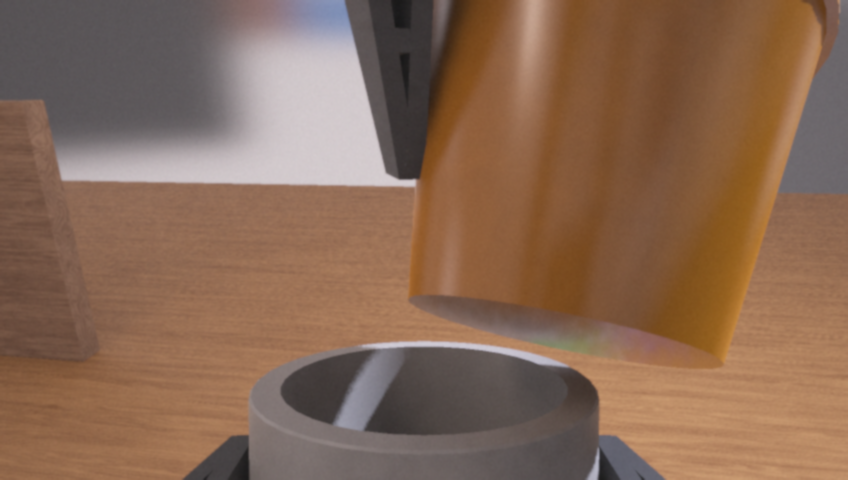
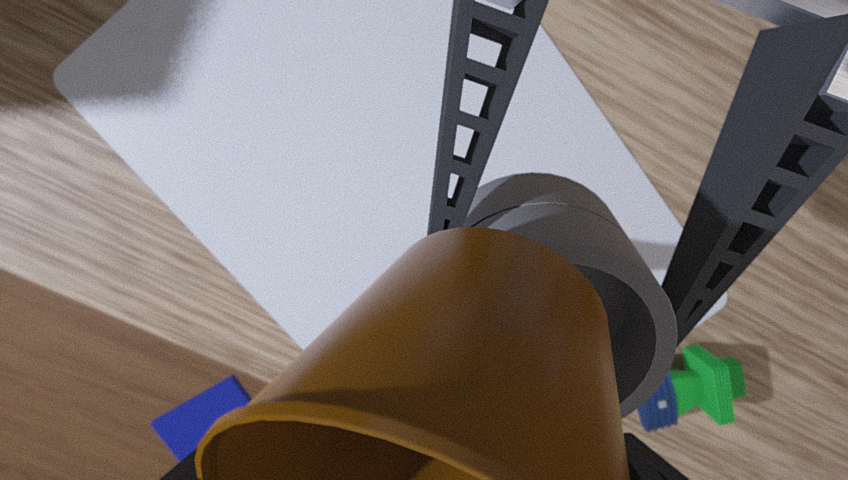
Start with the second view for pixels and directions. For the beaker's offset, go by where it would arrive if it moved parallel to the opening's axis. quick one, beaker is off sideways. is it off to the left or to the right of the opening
to the left
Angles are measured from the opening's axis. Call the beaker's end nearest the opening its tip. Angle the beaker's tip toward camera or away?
away
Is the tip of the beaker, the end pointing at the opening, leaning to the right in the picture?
Yes
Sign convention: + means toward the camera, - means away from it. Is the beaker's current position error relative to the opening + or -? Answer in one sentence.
The error is +.
